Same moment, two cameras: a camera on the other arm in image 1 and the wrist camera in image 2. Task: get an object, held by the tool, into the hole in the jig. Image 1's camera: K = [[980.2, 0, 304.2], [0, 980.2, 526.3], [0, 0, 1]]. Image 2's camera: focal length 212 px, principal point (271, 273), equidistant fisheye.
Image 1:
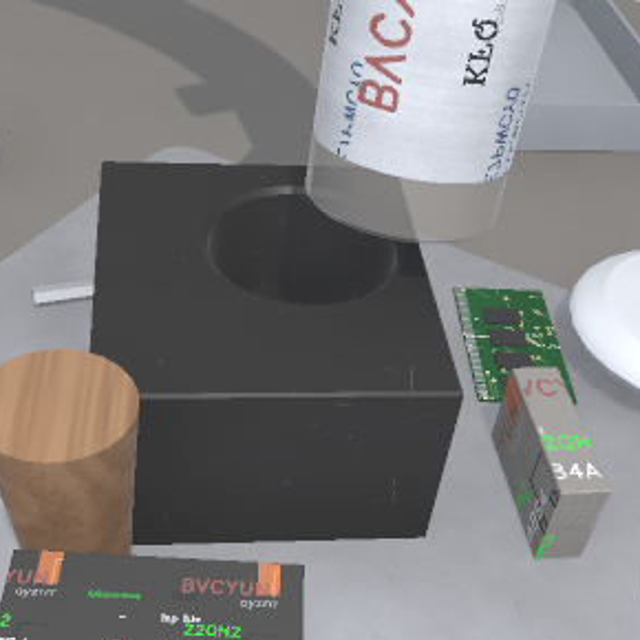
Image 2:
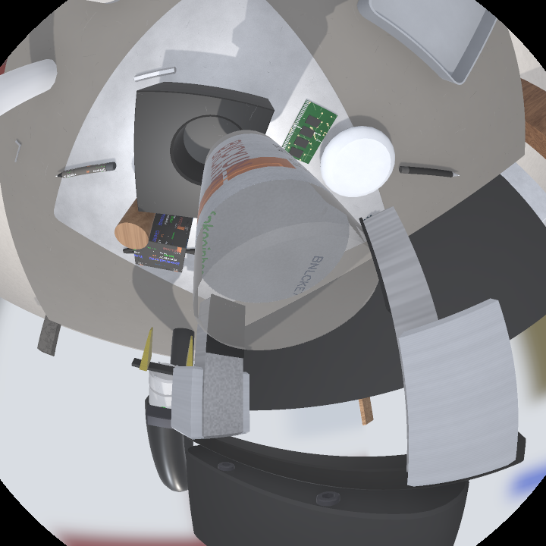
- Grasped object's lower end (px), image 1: (399, 205)
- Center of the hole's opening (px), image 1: (303, 241)
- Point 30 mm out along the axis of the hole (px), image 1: (311, 155)
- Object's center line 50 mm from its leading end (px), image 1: (434, 35)
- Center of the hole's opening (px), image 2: (209, 153)
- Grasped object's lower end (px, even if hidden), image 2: (244, 167)
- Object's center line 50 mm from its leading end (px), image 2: (254, 194)
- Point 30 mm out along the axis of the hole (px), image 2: (203, 169)
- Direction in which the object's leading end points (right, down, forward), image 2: [-0.22, -0.72, 0.66]
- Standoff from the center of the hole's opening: 14 mm
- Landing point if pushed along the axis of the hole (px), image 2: (244, 160)
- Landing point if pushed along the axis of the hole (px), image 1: (392, 242)
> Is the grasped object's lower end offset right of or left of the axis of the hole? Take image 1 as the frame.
Right
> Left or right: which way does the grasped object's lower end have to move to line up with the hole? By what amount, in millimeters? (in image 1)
Left, 29 mm
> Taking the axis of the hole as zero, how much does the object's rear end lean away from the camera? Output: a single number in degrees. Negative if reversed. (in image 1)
10.6
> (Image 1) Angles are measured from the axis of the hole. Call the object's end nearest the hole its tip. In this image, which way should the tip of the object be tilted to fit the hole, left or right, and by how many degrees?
Right, 2.6 degrees
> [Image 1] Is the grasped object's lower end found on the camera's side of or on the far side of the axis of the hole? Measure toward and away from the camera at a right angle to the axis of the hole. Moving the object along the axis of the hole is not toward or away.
Far side
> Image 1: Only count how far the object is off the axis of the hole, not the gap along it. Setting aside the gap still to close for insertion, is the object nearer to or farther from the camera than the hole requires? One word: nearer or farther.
farther
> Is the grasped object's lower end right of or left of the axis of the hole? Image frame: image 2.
Right
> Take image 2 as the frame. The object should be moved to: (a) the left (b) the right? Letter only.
a
